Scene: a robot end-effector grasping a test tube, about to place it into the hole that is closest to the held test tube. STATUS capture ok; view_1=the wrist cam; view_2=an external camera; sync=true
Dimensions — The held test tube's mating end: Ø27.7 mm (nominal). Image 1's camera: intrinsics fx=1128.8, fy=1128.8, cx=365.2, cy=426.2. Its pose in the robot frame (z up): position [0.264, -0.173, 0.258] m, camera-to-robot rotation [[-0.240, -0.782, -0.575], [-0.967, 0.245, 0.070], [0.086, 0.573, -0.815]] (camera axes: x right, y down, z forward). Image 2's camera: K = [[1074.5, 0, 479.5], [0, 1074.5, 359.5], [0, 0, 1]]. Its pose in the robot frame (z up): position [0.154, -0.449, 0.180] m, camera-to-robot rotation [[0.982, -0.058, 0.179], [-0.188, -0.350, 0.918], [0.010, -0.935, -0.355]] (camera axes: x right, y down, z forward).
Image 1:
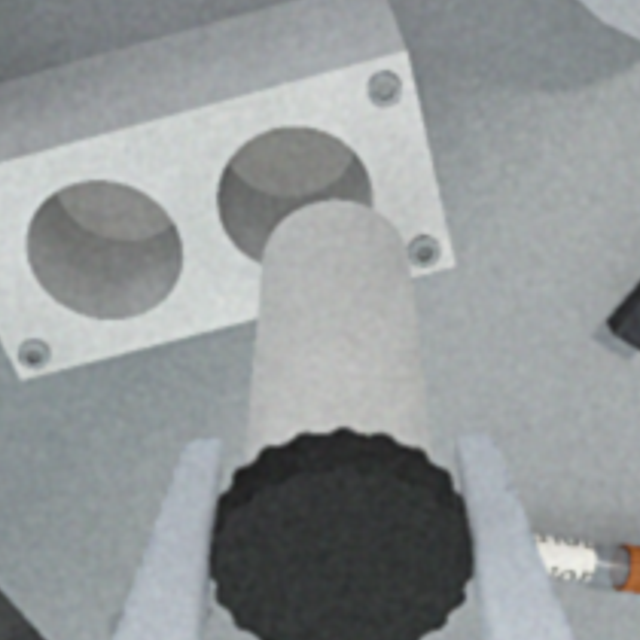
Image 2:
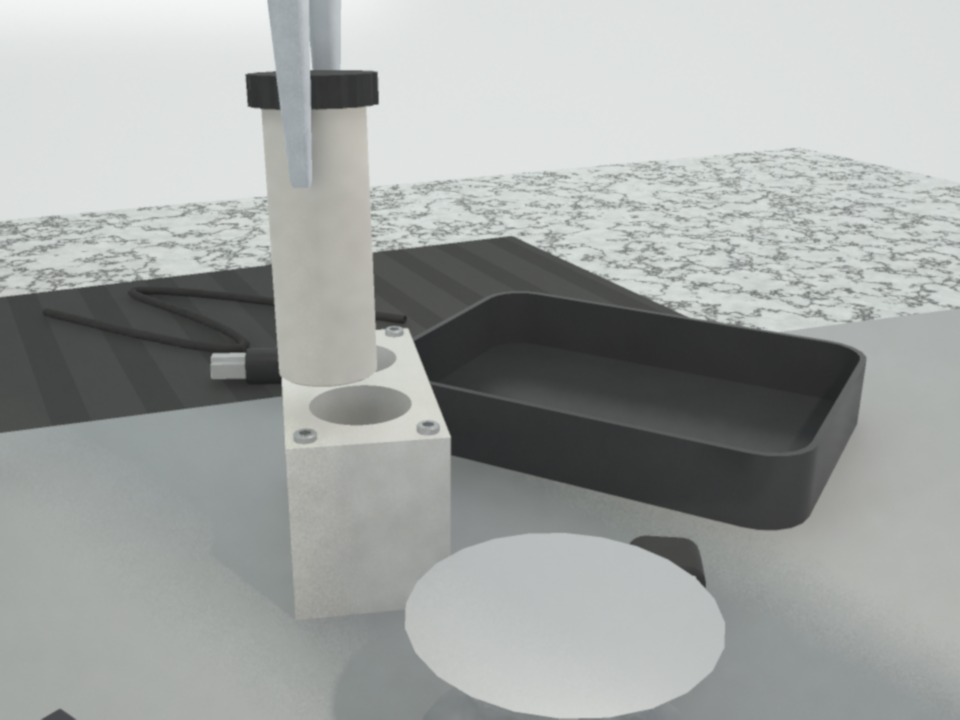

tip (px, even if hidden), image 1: (336, 265)
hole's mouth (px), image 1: (295, 201)
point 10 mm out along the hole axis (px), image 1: (297, 223)
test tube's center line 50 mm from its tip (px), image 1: (339, 421)
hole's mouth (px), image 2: (360, 404)
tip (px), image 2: (328, 372)
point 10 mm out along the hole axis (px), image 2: (359, 372)
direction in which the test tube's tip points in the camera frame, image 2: [0.01, 0.95, 0.30]
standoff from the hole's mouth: 12 mm
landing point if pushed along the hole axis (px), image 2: (330, 412)
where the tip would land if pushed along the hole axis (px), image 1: (331, 236)

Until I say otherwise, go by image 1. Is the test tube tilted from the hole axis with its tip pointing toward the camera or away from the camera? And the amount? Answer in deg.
toward, 1 degree

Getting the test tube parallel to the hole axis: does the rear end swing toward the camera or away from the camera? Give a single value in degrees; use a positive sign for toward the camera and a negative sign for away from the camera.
1

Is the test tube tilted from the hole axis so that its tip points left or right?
right

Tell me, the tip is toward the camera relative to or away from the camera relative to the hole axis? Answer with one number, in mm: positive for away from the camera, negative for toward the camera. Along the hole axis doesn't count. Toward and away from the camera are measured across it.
8

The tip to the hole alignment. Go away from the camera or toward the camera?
toward

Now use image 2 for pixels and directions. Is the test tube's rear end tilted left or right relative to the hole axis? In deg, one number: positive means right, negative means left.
-1

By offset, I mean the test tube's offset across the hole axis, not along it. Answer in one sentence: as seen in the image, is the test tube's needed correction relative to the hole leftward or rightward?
Its needed correction is rightward.

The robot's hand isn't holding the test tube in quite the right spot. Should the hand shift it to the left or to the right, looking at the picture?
It should shift it to the right.

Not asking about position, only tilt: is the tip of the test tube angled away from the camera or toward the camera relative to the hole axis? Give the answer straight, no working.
toward
